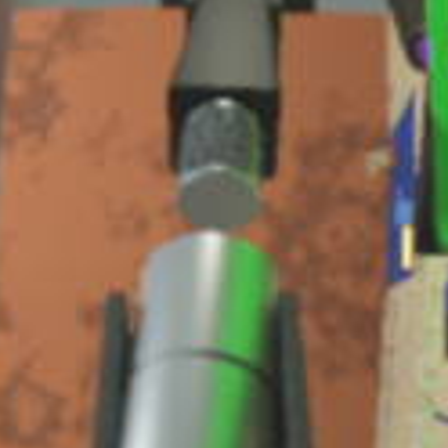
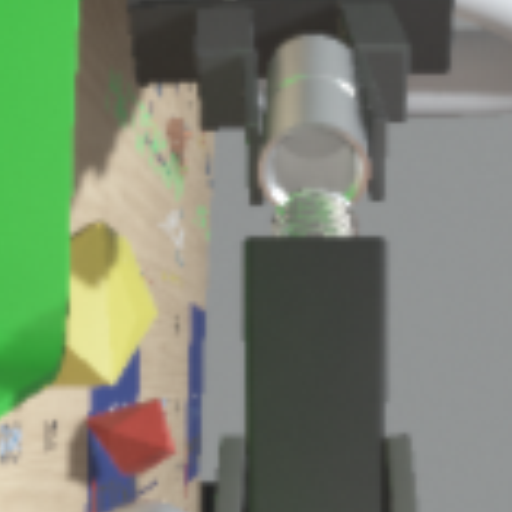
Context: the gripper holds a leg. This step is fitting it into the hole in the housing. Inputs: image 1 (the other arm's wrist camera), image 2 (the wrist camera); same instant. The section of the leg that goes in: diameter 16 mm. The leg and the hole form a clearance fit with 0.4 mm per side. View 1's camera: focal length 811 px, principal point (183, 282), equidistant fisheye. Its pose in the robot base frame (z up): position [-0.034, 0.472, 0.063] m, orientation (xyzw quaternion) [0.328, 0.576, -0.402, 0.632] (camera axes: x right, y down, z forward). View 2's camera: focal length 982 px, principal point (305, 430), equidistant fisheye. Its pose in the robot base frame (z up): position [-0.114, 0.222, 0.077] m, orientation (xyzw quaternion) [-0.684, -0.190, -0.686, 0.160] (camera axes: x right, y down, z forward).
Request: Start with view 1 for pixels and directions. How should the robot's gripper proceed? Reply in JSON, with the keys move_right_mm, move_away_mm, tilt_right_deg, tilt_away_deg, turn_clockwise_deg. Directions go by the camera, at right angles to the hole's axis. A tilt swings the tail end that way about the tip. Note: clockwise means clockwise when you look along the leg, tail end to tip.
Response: {"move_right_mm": 0.1, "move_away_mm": 0.0, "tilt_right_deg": 0, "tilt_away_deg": 0, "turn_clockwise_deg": 0}

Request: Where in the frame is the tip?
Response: (216, 203)

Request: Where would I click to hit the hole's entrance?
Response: (210, 283)

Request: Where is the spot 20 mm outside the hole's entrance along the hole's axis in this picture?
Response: (217, 203)

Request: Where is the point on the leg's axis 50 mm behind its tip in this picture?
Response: (230, 63)

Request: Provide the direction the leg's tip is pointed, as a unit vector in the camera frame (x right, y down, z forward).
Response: [-0.09, 0.71, -0.69]

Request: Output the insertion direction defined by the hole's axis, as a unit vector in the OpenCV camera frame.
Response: [-0.09, 0.71, -0.69]

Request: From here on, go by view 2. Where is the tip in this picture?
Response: (314, 224)

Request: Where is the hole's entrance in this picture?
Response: (313, 172)

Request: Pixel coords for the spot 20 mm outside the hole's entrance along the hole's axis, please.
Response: (314, 224)

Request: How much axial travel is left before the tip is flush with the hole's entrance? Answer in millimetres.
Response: 20.0 mm

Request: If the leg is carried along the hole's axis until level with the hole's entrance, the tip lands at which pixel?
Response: (314, 172)

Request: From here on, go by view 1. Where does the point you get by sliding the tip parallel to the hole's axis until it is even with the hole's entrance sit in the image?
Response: (209, 282)
